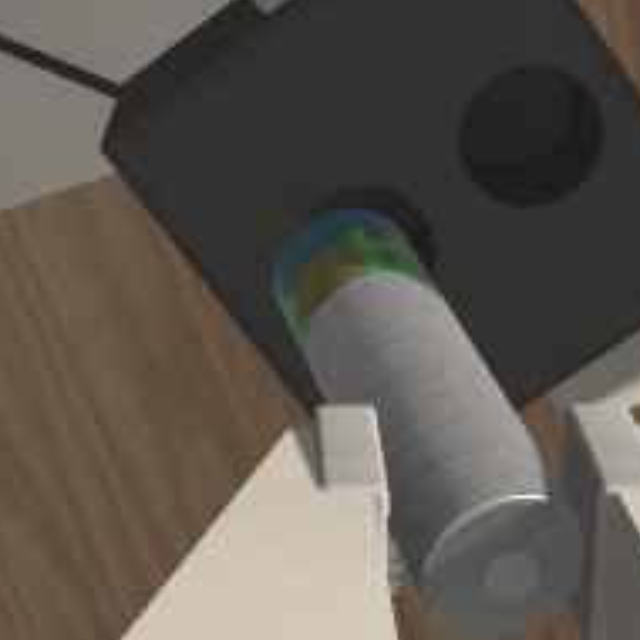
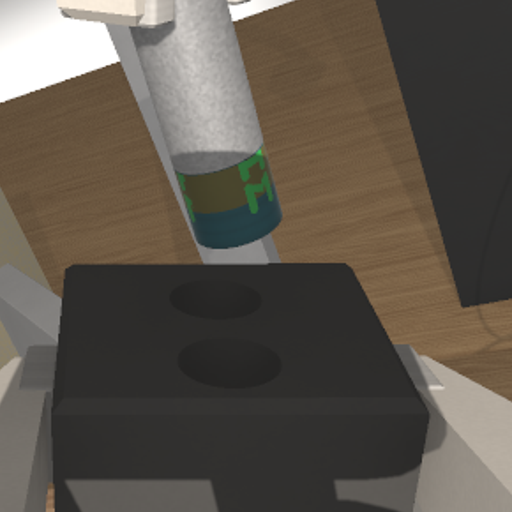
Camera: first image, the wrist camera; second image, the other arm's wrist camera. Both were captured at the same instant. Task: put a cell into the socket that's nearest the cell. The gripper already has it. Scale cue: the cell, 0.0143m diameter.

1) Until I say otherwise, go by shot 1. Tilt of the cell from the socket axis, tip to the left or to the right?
left
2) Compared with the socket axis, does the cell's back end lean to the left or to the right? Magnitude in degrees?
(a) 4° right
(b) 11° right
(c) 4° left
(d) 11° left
b
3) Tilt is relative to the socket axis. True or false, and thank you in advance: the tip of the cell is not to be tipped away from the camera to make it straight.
False
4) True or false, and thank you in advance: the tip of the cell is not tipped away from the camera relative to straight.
True
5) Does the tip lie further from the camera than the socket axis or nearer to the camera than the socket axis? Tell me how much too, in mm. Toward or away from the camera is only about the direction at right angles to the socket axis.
2.4 mm nearer
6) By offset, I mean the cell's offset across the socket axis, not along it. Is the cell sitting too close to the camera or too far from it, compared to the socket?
Too close
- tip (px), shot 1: (340, 269)
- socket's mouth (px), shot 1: (364, 254)
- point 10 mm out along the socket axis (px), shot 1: (369, 281)
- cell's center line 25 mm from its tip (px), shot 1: (414, 402)
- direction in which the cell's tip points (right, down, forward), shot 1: [-0.20, -0.52, 0.83]
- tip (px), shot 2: (239, 227)
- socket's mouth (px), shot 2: (215, 298)
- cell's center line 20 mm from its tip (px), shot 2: (205, 111)
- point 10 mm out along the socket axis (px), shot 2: (218, 242)
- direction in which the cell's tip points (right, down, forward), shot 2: [0.32, 0.81, 0.50]
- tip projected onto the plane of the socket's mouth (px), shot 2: (234, 295)
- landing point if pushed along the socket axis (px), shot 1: (336, 238)
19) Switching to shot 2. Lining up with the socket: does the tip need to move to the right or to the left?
left
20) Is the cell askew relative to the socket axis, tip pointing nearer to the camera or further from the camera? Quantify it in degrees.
6° further
